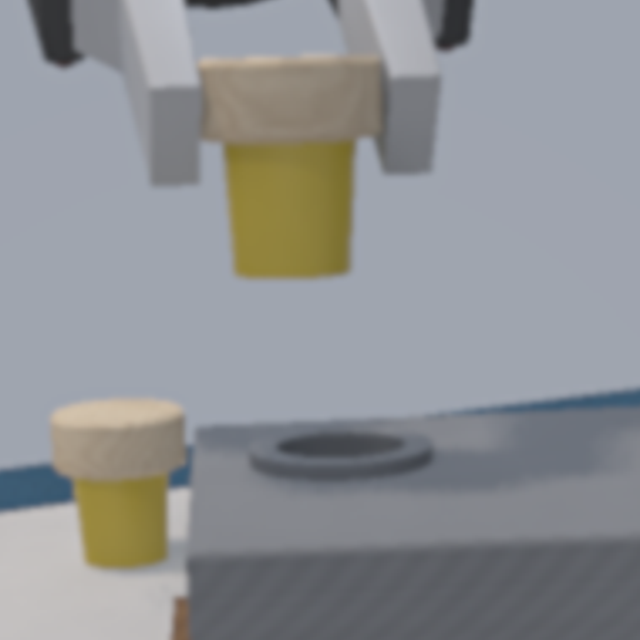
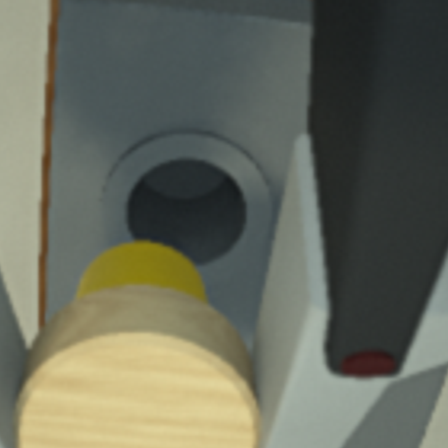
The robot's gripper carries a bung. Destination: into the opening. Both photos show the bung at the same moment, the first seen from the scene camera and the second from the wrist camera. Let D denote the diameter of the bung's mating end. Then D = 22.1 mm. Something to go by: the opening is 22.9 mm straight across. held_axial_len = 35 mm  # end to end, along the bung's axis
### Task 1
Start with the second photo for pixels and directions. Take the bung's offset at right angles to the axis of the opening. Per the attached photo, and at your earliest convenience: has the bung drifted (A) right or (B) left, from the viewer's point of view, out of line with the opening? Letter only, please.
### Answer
B
